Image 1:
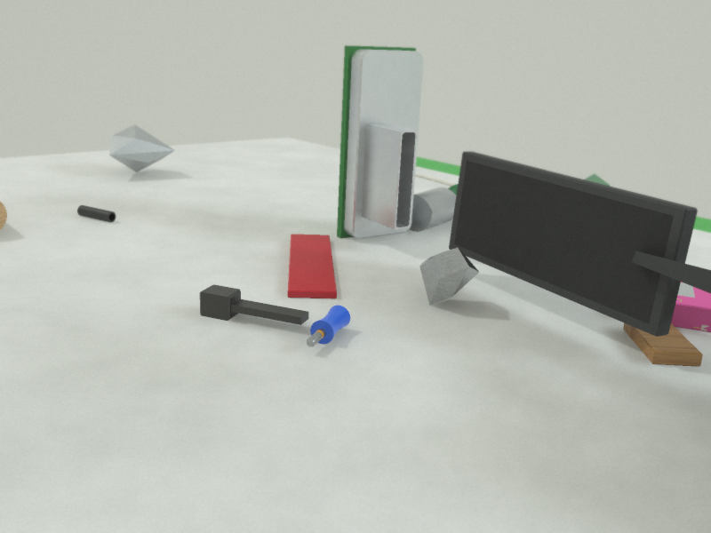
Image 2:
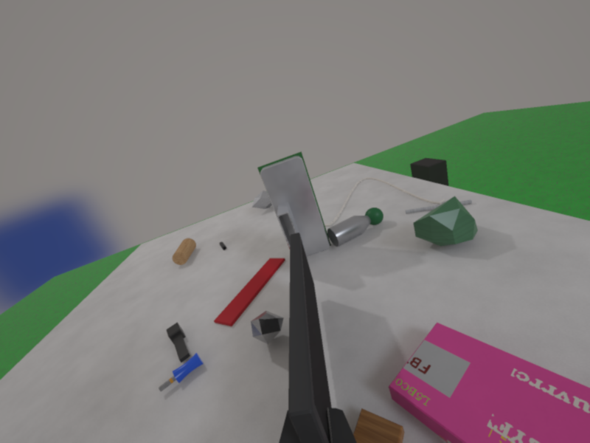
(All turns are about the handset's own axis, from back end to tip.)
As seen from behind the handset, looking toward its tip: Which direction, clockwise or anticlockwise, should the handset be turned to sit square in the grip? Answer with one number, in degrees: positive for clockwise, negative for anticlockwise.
15
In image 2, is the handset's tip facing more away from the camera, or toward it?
Away
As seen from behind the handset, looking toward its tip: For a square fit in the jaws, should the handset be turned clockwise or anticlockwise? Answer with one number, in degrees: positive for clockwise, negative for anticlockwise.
15
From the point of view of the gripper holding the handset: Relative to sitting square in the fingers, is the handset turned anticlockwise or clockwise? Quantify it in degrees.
15 deg anticlockwise
